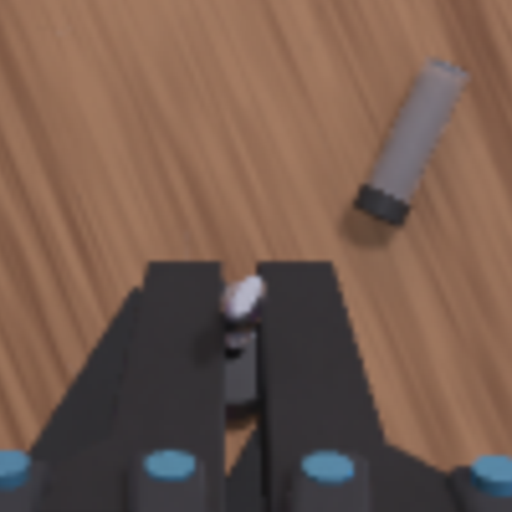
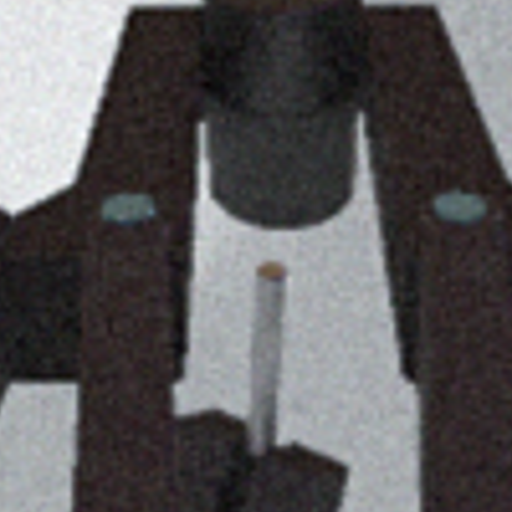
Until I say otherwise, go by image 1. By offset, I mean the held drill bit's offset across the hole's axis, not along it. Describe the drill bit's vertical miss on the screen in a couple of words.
Too far down

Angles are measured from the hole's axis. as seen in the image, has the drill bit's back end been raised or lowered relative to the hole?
it's been lowered.
